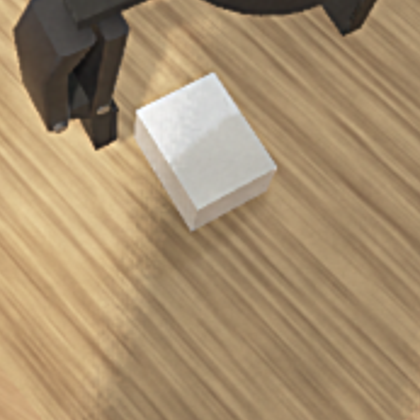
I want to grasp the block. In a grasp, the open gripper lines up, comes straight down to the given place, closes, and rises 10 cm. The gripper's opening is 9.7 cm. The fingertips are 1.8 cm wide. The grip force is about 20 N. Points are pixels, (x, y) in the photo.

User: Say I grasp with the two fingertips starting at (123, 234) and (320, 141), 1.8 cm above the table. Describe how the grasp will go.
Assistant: It's held firmly, and lifts cleanly.
